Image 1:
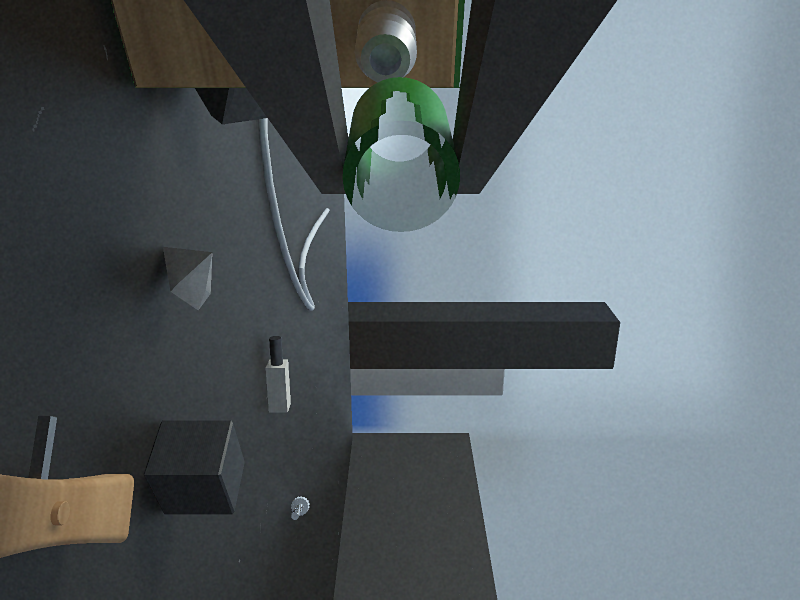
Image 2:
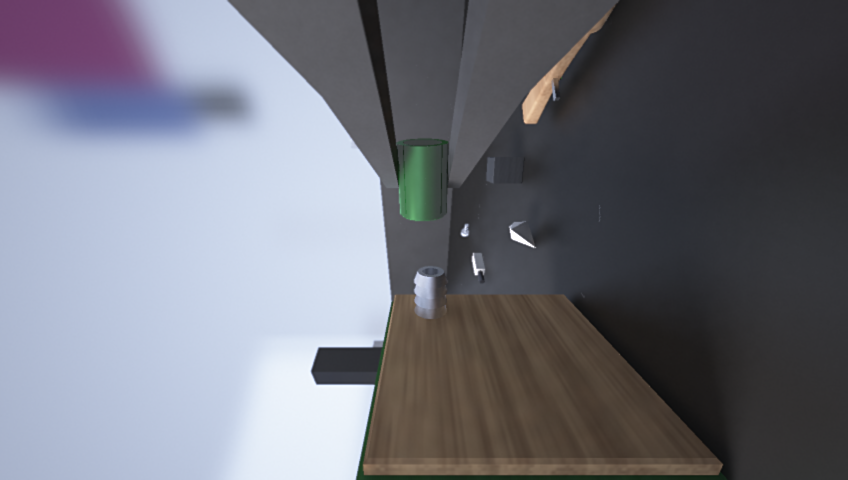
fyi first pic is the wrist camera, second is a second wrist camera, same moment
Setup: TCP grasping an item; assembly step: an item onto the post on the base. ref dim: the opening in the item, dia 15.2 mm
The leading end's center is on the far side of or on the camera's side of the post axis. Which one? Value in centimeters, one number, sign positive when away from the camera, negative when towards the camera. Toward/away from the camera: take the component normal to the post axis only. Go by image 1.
0.40
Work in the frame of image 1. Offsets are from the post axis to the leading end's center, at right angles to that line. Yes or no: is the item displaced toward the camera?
No
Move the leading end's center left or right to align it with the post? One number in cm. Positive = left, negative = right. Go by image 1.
0.34
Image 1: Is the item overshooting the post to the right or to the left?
right
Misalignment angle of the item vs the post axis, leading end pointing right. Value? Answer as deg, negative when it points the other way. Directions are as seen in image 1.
-0.4
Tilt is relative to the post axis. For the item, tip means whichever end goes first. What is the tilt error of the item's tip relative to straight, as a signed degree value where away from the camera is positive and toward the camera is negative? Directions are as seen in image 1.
+8.7°
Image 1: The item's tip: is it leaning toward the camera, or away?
away
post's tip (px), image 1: (385, 59)
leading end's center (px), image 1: (399, 126)
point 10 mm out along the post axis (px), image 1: (384, 76)
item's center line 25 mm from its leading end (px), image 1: (401, 171)
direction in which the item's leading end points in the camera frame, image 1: [-0.01, -0.54, 0.84]
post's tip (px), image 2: (431, 271)
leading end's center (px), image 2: (423, 212)
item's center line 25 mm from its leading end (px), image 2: (422, 151)
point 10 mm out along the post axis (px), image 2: (431, 249)
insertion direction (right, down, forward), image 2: [0.00, 0.95, 0.30]
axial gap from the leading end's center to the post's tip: 2.55 cm
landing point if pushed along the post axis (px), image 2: (423, 267)
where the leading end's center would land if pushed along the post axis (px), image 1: (399, 76)
